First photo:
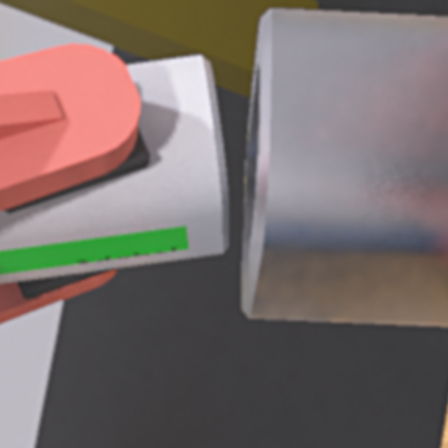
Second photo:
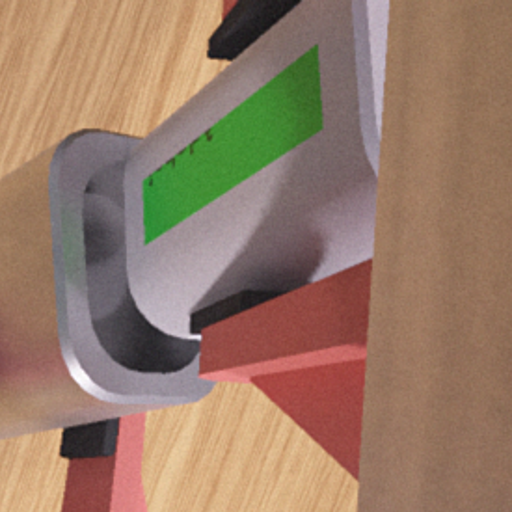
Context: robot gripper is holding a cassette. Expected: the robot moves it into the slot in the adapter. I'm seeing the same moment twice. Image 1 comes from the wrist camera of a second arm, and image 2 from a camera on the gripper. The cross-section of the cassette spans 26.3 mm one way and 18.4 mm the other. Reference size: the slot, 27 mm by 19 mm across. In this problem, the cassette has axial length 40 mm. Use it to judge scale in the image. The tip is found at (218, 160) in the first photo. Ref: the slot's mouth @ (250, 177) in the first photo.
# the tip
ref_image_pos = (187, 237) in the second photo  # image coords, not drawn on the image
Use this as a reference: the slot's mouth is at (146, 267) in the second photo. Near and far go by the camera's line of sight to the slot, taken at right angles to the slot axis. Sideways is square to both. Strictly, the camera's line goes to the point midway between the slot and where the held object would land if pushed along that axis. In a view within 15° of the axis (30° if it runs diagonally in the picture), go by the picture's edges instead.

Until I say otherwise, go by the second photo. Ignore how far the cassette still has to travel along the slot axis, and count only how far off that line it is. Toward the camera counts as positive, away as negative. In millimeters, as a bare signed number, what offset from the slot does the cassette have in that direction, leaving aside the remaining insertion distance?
-4.6
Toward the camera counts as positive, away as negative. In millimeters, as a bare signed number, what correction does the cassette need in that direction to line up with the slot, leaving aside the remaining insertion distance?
4.6
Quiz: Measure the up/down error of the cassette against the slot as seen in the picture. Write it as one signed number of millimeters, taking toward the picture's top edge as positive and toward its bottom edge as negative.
+1.5 mm
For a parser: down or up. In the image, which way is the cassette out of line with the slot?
up
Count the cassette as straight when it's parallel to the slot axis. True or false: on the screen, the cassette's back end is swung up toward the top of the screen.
True
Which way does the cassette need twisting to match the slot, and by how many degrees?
Counterclockwise, 4°
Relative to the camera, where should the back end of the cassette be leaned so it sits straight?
Away from the camera
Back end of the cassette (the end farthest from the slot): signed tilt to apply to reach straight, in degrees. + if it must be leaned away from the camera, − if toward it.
8°
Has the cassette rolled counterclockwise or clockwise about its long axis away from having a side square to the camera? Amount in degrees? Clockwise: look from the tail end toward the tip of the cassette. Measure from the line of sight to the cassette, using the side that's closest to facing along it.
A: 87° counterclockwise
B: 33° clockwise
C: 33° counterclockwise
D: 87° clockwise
B
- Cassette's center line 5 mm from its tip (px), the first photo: (178, 165)
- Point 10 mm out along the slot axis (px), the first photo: (165, 173)
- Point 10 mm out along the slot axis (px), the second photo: (203, 244)
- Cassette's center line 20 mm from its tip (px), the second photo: (295, 170)
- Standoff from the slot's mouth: 3.8 mm
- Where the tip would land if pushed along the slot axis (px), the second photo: (166, 246)
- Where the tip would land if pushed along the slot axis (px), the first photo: (249, 161)
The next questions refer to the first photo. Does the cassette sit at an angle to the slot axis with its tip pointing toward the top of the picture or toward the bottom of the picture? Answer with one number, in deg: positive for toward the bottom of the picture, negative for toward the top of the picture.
-10
